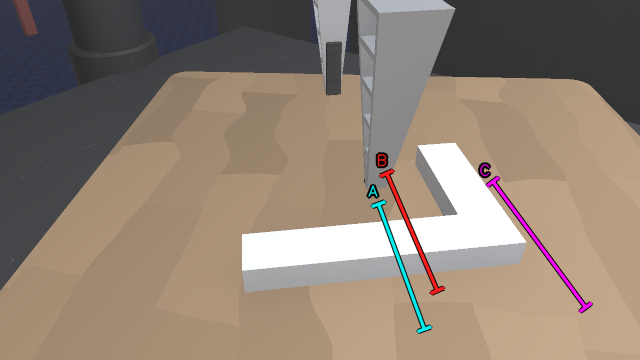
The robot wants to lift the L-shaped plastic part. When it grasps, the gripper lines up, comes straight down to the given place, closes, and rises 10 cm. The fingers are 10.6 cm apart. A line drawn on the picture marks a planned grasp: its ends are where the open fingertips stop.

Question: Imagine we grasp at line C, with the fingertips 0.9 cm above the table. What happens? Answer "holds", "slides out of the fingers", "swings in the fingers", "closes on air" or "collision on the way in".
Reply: closes on air
